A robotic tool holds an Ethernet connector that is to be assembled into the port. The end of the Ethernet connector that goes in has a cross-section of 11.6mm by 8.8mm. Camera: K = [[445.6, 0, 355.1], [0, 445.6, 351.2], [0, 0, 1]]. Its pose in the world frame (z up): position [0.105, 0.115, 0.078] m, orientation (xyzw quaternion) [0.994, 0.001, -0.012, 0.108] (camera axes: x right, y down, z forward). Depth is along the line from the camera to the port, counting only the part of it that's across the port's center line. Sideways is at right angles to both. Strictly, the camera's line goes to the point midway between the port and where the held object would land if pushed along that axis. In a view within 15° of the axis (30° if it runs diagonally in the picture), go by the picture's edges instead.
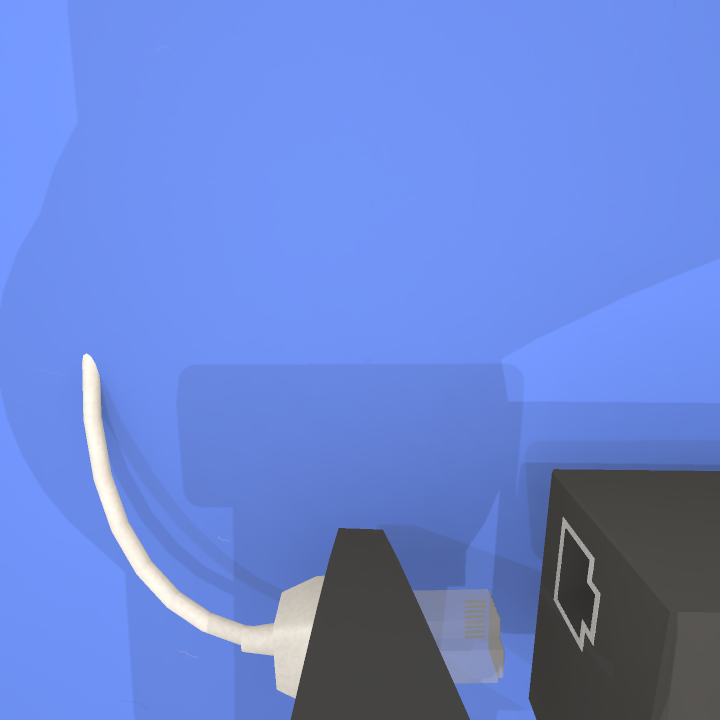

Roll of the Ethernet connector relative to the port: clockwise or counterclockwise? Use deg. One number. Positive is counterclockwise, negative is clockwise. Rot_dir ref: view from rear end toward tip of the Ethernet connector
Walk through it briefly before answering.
Across its tip, its midline runs from (493, 664) to (495, 603)
Matched to the port, that would run from (493, 663) to (495, 604)
So it's rolled about 1° counterclockwise
So: 1
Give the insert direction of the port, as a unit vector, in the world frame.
[1.00, 0.00, 0.00]
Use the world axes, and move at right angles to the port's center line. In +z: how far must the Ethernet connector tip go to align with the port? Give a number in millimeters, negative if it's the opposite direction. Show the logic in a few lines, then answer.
Move down in the image ≈ -7.2 mm, along [0.00, -0.74, 0.67]
Move away from the camera ≈ -15.6 mm, along [0.00, -0.67, -0.74]
z: -7.2 × 0.67 + -15.6 × -0.74 = 6.7 mm
So: 6.7
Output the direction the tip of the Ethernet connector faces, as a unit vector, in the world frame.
[1.00, 0.04, -0.01]
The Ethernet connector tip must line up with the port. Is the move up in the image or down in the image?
up
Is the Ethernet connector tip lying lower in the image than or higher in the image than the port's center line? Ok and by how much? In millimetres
lower, 7.2 mm
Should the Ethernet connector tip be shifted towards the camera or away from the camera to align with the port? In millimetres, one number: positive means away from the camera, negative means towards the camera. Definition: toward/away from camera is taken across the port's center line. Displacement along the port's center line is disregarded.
-15.6
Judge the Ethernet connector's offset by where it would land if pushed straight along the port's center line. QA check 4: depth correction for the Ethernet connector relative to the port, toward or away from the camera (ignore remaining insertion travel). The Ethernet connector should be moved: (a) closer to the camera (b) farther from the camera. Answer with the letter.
a
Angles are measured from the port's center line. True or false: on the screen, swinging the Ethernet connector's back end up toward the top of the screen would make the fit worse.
False
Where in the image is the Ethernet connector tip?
(494, 634)
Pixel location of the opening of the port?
(572, 581)
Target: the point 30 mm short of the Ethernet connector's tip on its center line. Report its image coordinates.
(311, 638)
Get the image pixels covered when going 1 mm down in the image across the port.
8.1
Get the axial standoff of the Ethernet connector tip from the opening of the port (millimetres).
8.0 mm
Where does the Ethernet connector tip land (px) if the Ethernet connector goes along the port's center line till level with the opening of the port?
(543, 635)
